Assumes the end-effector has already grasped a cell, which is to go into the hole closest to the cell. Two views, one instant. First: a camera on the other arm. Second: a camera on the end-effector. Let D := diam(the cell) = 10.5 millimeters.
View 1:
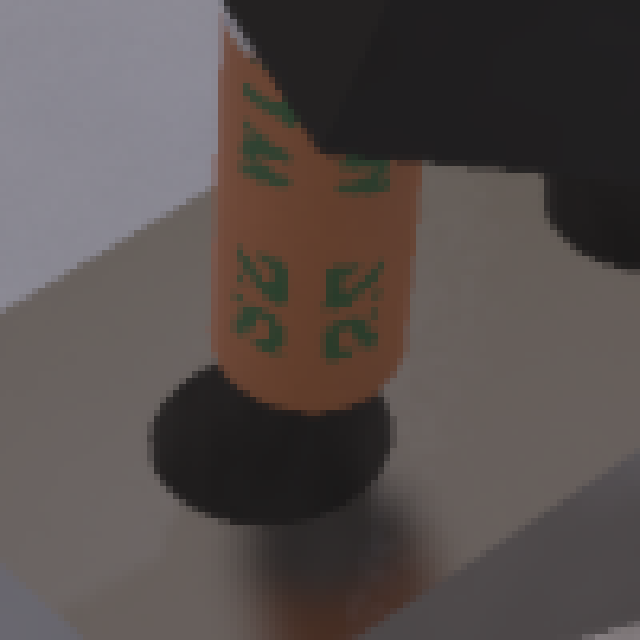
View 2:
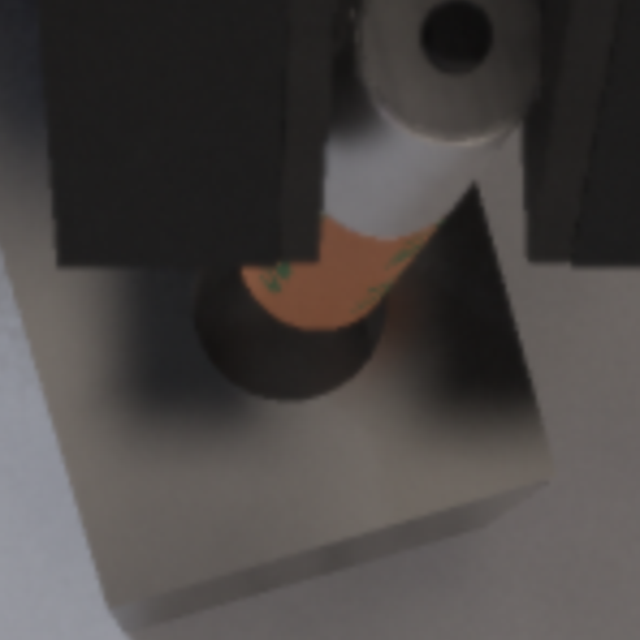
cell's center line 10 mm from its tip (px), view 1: (316,214)
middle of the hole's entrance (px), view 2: (289,302)
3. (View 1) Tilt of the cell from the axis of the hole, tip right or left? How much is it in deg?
left, 6 degrees
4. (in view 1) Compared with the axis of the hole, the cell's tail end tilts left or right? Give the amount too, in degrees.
right, 6 degrees
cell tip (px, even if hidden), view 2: (316,251)
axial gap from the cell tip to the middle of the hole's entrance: 7.8 mm
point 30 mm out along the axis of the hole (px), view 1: (221,16)
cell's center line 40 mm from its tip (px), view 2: (437,64)
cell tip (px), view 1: (307,341)
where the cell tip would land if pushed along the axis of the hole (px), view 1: (318,441)
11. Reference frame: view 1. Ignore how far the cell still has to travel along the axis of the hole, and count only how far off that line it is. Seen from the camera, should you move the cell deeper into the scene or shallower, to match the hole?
Deeper
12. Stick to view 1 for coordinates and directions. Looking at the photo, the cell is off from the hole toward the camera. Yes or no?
Yes
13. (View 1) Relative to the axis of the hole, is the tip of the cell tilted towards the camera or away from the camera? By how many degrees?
away, 5 degrees
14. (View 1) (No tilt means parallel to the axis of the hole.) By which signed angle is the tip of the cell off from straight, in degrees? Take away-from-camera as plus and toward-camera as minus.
+5°
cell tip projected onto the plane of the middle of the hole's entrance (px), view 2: (311,269)
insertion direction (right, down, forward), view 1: [-0.01, 0.64, 0.77]
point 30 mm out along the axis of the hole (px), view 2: (306,226)
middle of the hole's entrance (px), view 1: (271,436)
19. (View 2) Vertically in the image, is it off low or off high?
High
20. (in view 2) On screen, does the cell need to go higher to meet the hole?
No
